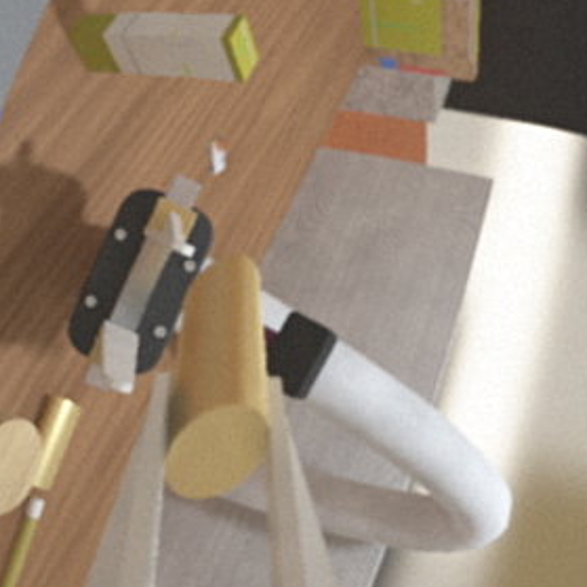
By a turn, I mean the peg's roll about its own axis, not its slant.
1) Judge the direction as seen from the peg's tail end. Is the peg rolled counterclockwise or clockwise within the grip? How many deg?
clockwise, 26.3°
